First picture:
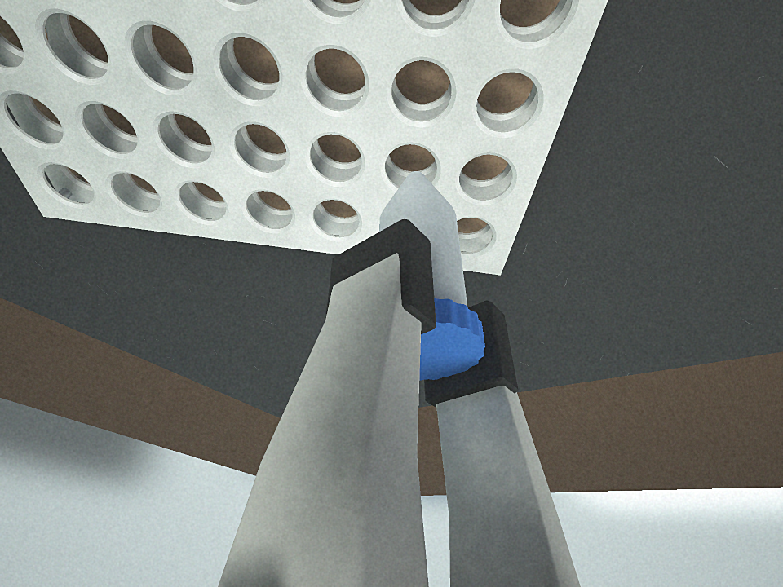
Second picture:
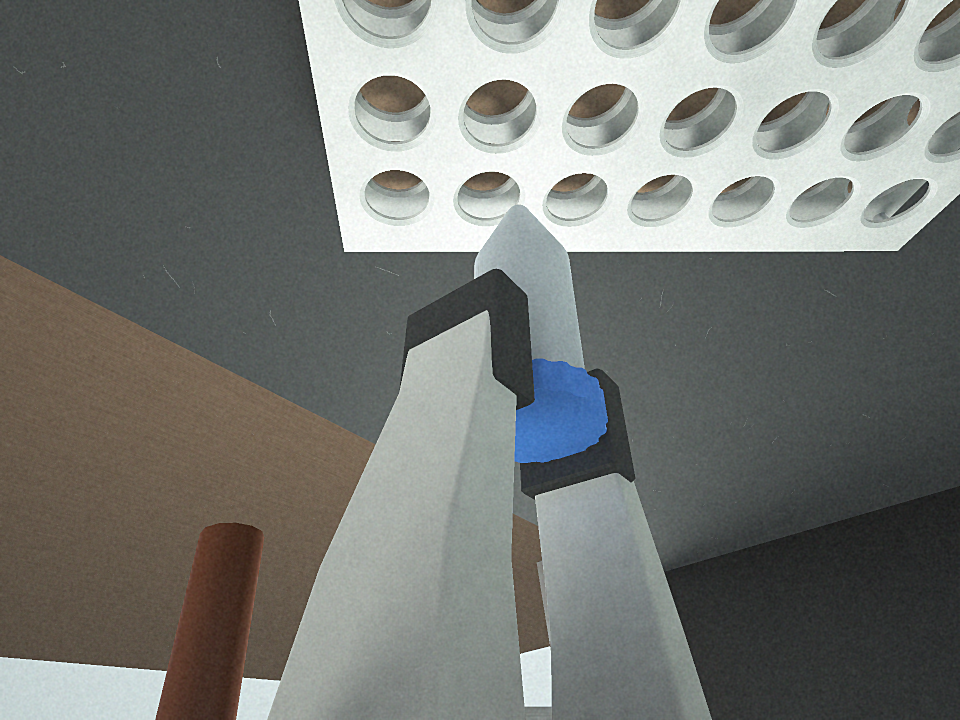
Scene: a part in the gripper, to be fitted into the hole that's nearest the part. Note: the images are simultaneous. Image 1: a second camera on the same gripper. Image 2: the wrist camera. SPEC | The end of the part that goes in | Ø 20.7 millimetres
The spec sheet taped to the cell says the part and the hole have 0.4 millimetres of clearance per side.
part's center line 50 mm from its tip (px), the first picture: (422, 319)
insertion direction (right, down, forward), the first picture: [0.09, -0.73, 0.68]
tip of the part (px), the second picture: (518, 213)
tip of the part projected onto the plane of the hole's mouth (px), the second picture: (498, 99)
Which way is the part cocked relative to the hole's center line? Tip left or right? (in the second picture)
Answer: right
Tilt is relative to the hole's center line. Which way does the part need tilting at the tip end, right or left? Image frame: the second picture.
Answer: Left
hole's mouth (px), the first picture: (421, 94)
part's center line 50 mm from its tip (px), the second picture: (529, 387)
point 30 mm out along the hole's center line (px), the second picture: (512, 189)
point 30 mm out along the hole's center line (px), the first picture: (417, 135)
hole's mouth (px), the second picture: (500, 117)
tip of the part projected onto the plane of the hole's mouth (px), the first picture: (422, 110)
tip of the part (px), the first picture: (415, 178)
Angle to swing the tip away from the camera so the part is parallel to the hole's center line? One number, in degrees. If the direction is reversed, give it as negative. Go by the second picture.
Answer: -7
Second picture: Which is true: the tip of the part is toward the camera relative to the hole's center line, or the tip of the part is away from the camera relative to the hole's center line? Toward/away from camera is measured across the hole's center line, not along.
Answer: toward
